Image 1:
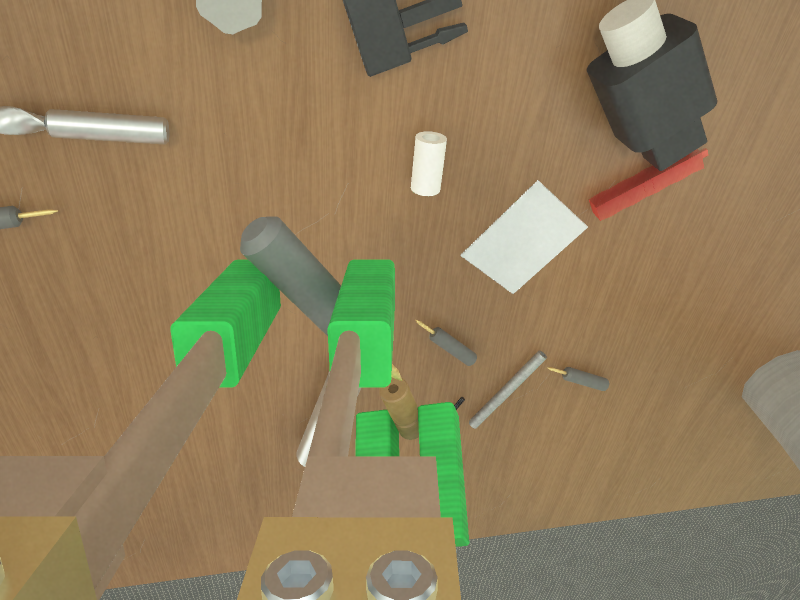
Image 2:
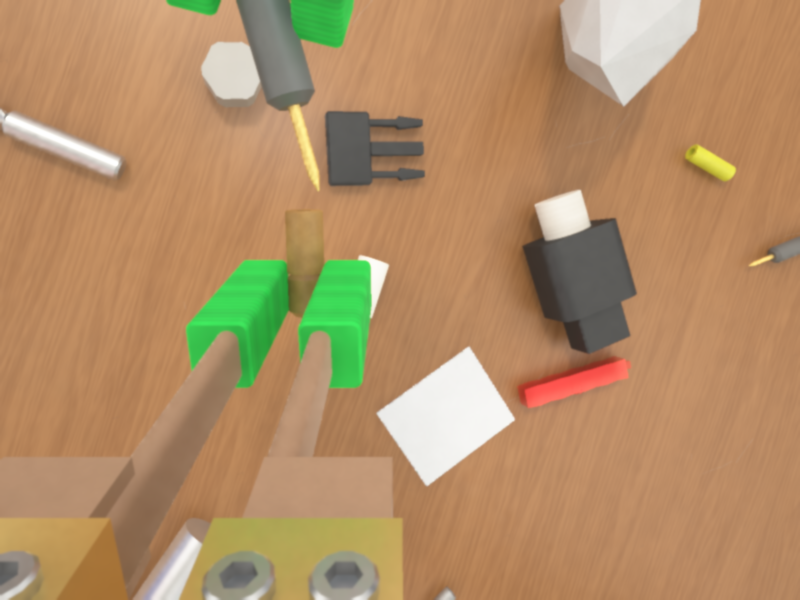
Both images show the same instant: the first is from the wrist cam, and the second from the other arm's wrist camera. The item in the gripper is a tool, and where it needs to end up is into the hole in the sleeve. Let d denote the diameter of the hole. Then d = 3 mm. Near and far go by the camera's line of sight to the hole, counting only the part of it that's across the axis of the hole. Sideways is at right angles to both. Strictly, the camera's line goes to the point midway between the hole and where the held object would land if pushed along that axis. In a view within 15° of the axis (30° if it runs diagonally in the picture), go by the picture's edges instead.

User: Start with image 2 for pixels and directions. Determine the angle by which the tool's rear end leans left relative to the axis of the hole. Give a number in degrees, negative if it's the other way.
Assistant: 15

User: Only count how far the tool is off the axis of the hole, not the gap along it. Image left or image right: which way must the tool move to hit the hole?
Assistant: Image left

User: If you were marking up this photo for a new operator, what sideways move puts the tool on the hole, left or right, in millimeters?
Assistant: Left, 3.4 mm

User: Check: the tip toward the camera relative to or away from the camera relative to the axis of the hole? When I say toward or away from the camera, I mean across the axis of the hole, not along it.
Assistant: Toward

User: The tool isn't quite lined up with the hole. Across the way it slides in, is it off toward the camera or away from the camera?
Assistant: toward

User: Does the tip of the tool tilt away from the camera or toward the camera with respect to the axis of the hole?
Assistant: Toward

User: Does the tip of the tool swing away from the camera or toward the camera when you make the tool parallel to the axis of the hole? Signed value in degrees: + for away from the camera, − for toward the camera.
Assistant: 3
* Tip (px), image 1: (401, 380)
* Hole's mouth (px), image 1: (393, 388)
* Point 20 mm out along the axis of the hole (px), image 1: (373, 347)
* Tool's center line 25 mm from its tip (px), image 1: (352, 329)
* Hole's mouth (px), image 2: (303, 210)
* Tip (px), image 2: (318, 191)
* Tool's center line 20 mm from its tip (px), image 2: (291, 99)
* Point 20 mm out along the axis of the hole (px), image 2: (300, 116)
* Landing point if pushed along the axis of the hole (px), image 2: (319, 210)
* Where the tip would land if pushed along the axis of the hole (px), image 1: (405, 388)

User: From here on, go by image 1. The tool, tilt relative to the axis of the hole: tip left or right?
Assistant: Right

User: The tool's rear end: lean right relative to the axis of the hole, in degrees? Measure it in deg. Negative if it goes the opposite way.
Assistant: -14
